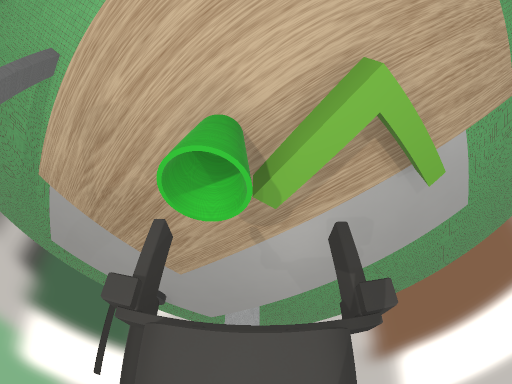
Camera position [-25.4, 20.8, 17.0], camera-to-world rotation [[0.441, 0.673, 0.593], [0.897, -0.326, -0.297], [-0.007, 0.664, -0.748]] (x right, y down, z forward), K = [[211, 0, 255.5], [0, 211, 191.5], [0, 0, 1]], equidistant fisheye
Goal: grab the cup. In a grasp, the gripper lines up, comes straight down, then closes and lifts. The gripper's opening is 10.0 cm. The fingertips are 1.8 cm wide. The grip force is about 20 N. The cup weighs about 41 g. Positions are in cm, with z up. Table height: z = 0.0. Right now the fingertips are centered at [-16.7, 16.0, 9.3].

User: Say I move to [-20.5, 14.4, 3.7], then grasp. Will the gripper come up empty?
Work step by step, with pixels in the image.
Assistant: Open fingertips: [147, 147] and [277, 144]
Their height above the table: 3.7 cm
Way in: clear.
The fingers overlap it by 3.5 cm from their tips.
Width at the pads: 6.0 cm
Once gripped, the pads press on it about 10° from head-on.
Weight: about 41 g
Center of mass: [212, 156], 1.3 cm horizontally from the middle of where it's gripped
The pads can hold that.
Answer: No.

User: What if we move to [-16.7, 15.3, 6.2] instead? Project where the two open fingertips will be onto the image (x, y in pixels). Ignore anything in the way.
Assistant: [175, 197] and [312, 199]

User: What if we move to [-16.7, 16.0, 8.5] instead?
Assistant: [173, 218] and [328, 220]

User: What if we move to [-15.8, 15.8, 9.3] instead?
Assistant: [176, 236] and [329, 238]
